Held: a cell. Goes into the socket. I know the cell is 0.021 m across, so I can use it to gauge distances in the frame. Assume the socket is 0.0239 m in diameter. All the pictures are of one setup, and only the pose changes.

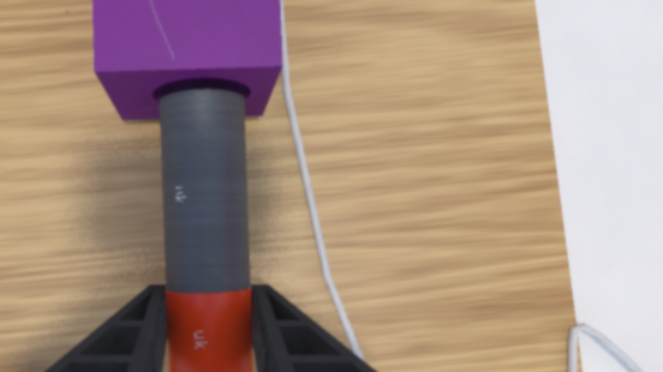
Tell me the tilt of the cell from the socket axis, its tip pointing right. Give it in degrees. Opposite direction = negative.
-0.1
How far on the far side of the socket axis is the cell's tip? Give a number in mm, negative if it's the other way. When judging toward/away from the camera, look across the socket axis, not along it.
2.1
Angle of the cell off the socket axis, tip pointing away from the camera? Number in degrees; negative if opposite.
-2.8

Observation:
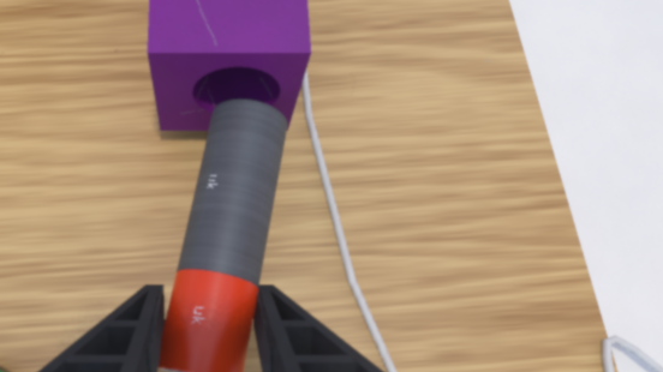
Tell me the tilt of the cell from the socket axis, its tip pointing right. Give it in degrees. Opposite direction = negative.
11.6
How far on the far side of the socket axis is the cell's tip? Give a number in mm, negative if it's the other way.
3.9

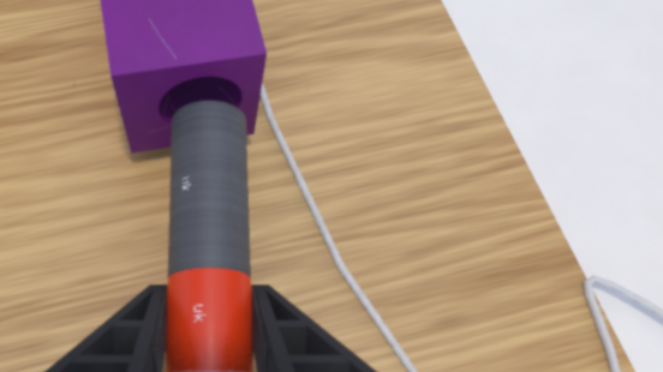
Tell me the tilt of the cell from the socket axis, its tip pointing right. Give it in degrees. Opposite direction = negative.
10.0
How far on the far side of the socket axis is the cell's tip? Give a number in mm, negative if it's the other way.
2.6
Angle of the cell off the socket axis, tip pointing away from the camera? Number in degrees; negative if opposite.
1.3

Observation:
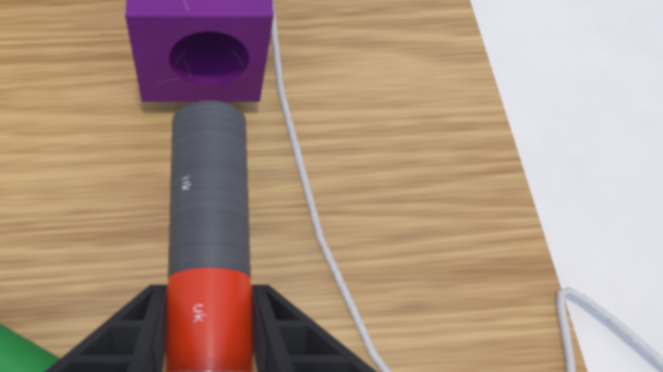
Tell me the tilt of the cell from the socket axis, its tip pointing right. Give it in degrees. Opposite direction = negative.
0.0
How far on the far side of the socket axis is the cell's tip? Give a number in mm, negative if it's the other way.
0.0
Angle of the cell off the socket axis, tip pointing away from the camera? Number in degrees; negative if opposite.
0.0

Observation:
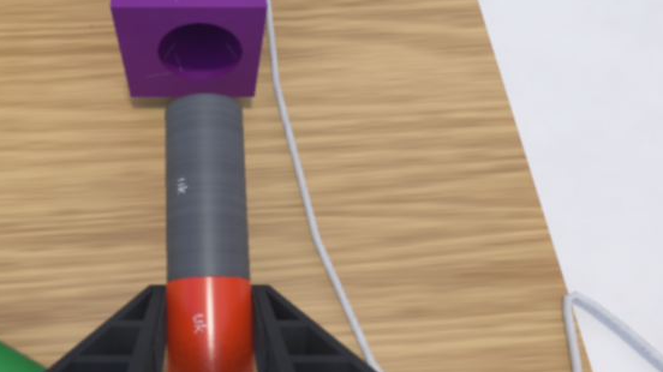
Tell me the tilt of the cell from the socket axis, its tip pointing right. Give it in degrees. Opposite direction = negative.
-1.6
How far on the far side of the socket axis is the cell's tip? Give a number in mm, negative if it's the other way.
-0.2
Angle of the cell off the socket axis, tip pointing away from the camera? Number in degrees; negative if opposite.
-6.8

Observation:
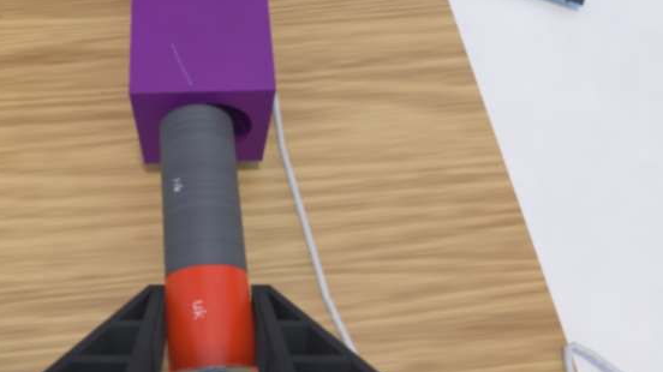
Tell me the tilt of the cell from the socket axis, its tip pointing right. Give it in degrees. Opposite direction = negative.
-2.1
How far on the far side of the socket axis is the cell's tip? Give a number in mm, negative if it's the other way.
-5.0
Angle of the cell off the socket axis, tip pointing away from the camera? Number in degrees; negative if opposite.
2.3

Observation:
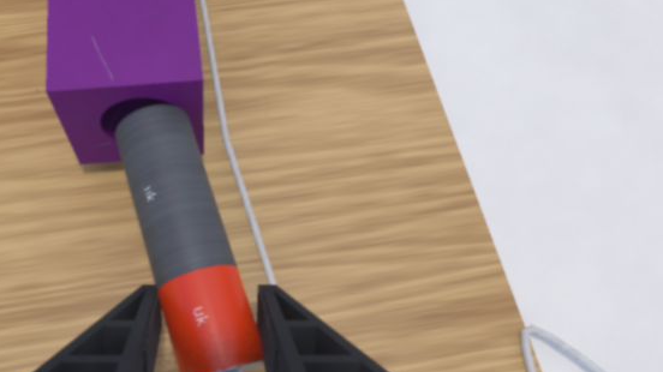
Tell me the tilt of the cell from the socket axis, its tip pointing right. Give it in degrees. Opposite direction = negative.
-11.3
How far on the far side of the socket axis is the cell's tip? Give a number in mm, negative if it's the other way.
-1.0

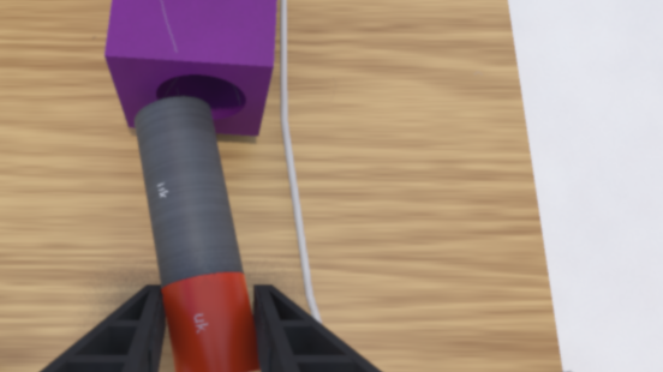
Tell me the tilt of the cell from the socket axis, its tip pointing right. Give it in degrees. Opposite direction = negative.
-14.5
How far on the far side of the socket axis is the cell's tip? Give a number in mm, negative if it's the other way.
5.0
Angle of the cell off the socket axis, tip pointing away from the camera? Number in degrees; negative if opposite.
2.1
